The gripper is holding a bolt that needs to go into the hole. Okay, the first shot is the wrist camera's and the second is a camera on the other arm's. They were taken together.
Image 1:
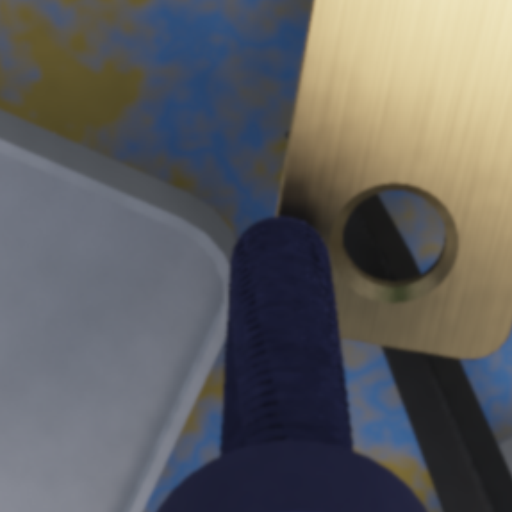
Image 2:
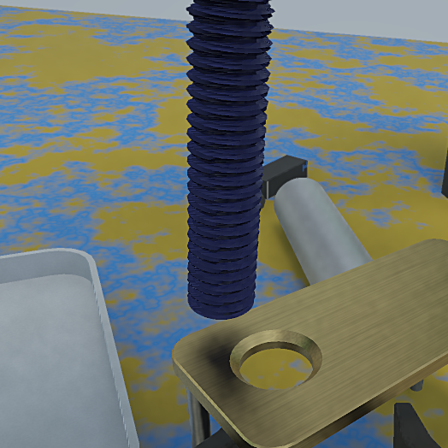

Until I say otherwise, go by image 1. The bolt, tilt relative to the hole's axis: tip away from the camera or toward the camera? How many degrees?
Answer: Away, 2°
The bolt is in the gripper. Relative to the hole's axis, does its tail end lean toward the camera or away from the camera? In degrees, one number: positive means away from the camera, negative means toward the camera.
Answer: -2
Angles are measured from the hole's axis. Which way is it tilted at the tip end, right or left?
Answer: left
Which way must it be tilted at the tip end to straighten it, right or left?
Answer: right
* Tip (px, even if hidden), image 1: (280, 261)
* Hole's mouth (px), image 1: (394, 244)
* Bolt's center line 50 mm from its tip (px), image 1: (285, 406)
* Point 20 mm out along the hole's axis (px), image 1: (396, 295)
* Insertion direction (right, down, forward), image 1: [0.00, -0.49, 0.87]
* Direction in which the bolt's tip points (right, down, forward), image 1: [-0.07, -0.46, 0.88]
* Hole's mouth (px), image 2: (276, 357)
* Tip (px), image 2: (221, 301)
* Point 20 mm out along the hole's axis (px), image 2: (276, 284)
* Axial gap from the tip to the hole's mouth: 7 mm
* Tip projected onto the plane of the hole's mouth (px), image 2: (222, 325)
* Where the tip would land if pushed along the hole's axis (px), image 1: (282, 244)
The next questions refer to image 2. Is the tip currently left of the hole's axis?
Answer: Yes
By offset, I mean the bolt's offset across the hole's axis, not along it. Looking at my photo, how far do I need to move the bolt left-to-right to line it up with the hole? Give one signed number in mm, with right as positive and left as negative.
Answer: +12 mm
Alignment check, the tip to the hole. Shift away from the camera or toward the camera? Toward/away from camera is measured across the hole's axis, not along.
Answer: Toward
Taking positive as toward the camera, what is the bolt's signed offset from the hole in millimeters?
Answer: -13 mm
